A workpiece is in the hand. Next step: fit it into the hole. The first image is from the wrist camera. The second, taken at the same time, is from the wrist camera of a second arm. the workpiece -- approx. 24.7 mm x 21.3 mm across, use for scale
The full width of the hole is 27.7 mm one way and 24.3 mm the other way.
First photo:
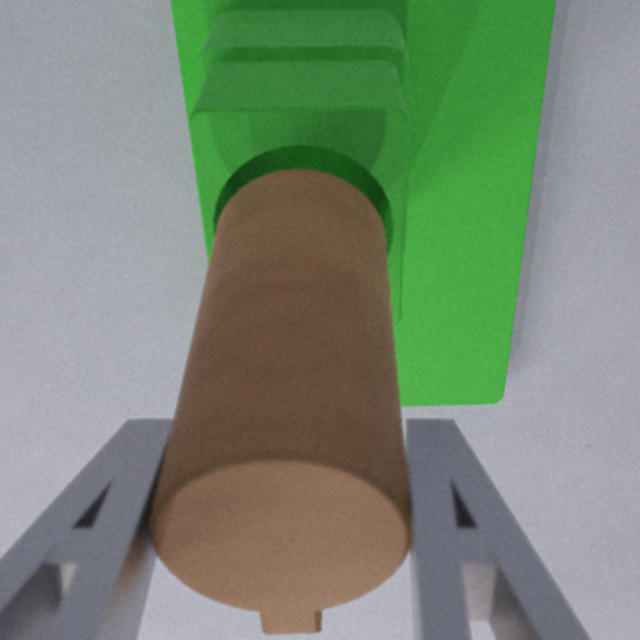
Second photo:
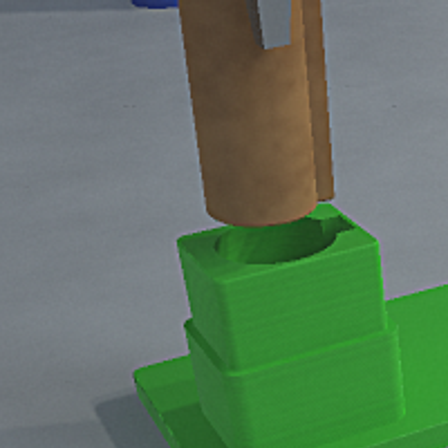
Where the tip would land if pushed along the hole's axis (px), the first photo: (303, 218)
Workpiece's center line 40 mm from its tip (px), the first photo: (285, 493)
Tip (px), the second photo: (262, 208)
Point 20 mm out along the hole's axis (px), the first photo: (298, 315)
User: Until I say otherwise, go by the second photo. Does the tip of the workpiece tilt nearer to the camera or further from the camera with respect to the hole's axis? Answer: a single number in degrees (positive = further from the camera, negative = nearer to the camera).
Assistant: -1
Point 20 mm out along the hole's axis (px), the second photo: (260, 137)
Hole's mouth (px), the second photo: (275, 239)
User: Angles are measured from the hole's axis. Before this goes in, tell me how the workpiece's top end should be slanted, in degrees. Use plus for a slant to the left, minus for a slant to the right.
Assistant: +3°
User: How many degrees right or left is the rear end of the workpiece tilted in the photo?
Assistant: 3° right.
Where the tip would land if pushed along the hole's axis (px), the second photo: (267, 241)
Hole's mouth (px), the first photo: (304, 230)
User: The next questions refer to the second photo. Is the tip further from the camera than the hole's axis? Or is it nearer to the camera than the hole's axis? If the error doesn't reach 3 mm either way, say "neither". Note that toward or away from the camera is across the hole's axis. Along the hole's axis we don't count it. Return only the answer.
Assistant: neither
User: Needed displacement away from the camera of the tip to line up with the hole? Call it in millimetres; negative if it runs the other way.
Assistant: 0.6
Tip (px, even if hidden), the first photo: (301, 243)
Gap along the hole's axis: 6.7 mm
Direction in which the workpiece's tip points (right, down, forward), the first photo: [-0.03, -0.63, 0.78]
